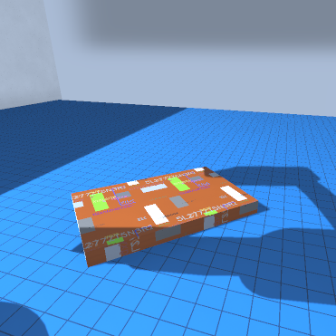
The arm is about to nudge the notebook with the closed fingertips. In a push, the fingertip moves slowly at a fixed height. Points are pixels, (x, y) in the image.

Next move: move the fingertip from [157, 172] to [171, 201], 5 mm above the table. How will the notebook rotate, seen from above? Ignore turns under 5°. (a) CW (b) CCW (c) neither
a
